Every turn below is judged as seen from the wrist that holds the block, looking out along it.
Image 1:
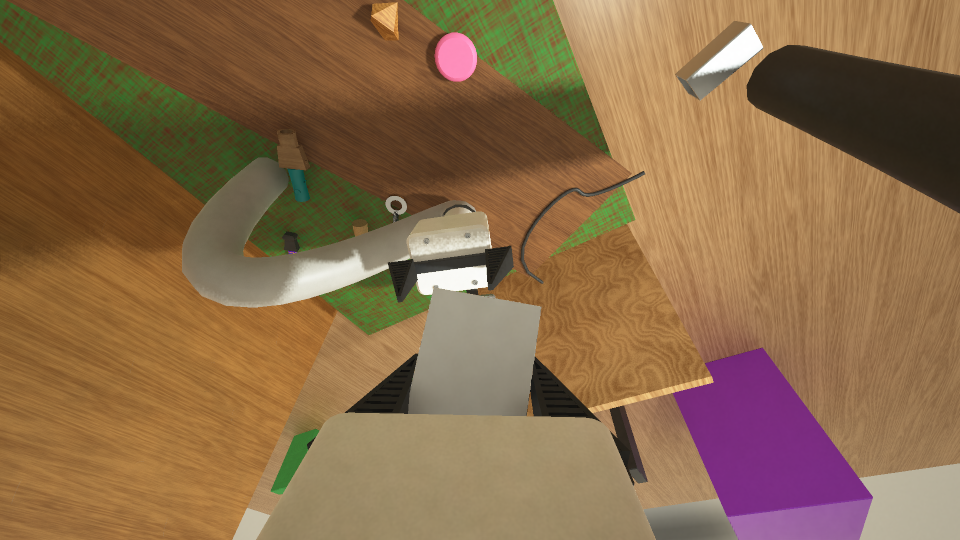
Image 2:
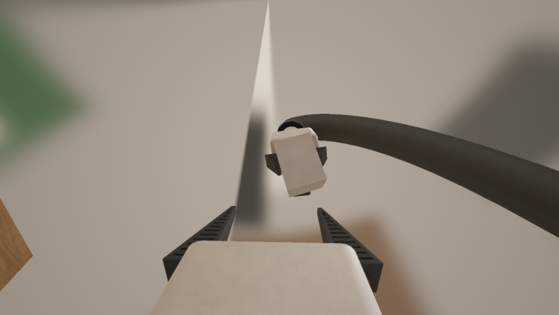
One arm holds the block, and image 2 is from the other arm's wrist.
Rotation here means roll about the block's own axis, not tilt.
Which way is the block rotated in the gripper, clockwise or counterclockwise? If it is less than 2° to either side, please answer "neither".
Clockwise
